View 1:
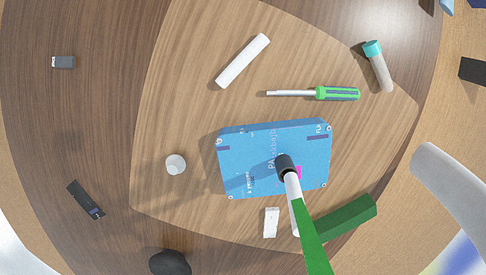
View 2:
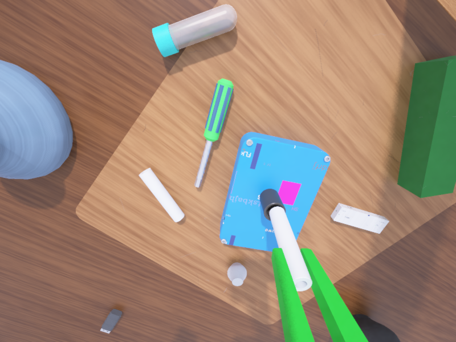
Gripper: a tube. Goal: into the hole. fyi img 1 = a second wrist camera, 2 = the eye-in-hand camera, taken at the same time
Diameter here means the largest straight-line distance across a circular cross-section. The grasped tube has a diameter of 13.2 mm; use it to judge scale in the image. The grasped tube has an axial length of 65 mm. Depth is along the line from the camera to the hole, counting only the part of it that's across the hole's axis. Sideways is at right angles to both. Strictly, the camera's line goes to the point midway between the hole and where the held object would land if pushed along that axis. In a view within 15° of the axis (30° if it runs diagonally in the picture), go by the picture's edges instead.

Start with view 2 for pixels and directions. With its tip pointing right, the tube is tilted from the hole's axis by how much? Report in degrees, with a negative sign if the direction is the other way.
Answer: 2
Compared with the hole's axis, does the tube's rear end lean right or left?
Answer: left
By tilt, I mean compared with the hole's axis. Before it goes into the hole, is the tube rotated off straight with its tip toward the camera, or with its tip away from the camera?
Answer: It's rotated with its tip toward the camera.
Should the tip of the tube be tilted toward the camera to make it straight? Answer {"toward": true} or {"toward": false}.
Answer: {"toward": false}
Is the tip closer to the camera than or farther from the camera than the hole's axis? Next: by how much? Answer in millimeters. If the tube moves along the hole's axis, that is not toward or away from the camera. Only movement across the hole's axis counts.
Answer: 1.3 mm closer
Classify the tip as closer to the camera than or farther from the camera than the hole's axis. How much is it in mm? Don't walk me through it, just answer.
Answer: 1.3 mm closer
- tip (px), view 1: (290, 177)
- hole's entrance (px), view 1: (288, 175)
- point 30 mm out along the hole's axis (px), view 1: (295, 195)
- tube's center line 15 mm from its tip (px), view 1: (292, 187)
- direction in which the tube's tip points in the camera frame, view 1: [0.07, -0.42, 0.91]
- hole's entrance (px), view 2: (274, 212)
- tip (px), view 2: (276, 212)
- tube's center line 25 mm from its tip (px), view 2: (284, 234)
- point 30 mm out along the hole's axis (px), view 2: (283, 235)
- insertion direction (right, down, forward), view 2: [-0.01, -0.39, 0.92]
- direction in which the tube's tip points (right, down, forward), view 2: [-0.01, -0.47, 0.88]
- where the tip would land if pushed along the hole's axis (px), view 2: (276, 210)
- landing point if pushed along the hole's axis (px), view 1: (289, 175)
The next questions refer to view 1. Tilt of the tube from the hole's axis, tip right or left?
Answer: right
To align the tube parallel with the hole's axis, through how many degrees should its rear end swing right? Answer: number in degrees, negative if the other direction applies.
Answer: 5
